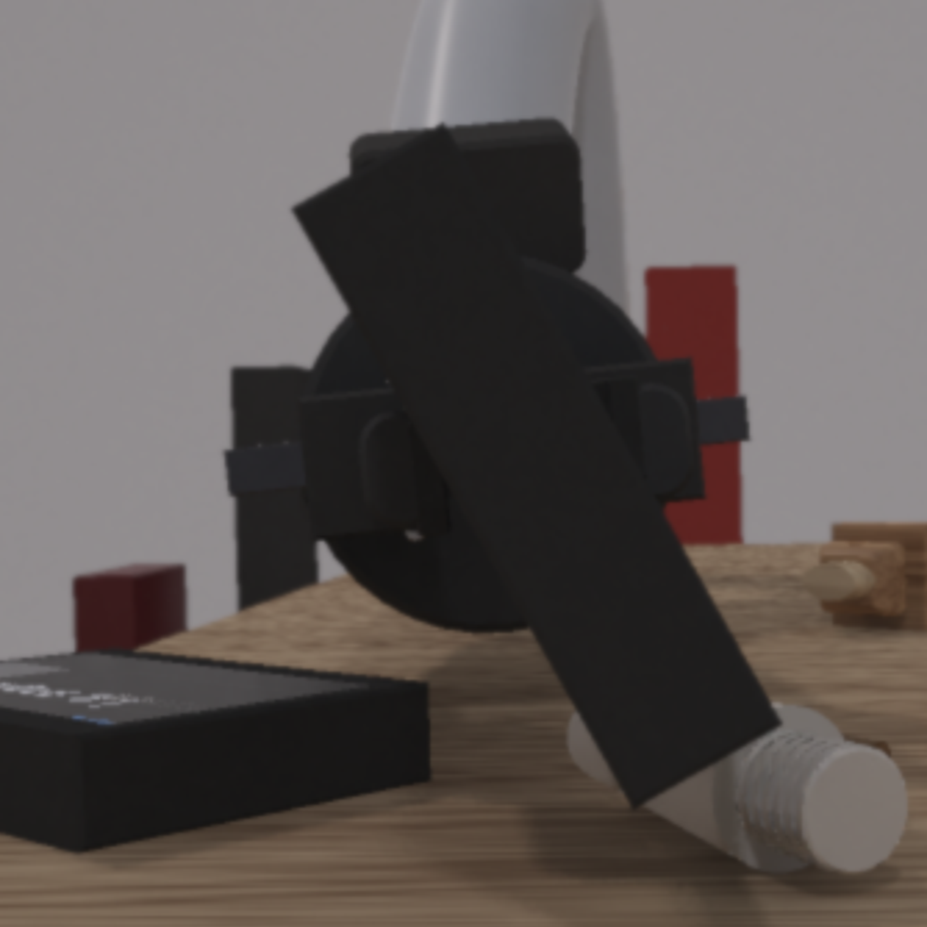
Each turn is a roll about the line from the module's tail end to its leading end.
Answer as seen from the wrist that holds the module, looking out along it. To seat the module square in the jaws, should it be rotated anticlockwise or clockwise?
anticlockwise
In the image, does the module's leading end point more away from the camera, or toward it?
toward
